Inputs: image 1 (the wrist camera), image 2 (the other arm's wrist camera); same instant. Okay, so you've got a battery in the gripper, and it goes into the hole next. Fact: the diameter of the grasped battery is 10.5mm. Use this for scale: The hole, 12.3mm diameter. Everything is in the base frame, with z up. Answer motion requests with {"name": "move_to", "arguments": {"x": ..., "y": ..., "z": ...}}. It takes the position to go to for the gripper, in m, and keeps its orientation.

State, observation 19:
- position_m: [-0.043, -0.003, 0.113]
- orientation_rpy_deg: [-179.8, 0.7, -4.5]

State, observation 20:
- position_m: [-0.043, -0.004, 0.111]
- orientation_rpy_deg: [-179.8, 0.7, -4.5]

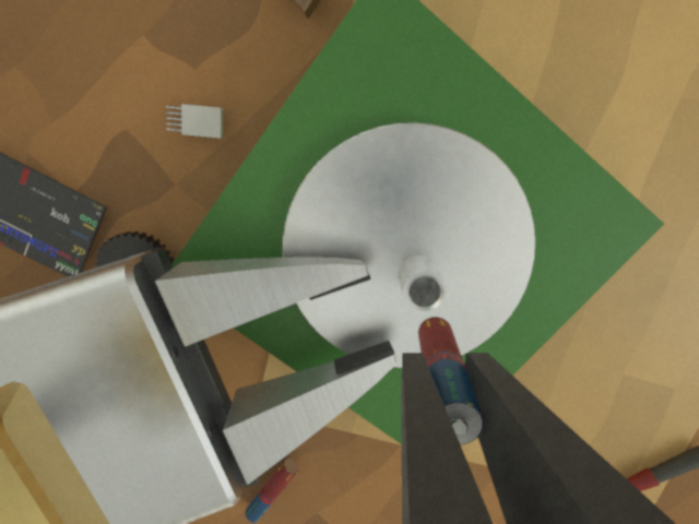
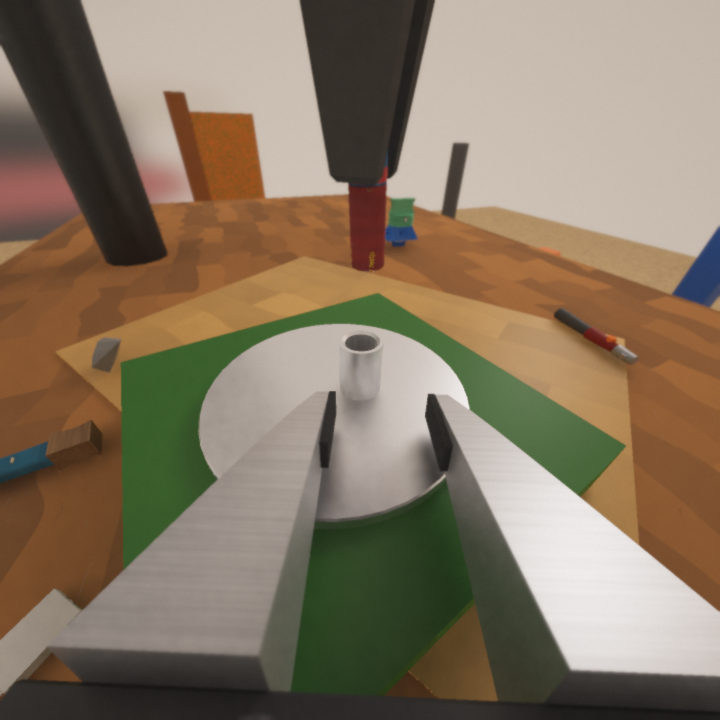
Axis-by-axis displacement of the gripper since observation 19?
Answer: [0.000, -0.001, -0.002]
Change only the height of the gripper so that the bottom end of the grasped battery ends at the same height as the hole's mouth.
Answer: {"name": "move_to", "arguments": {"x": -0.043, "y": -0.004, "z": 0.082}}
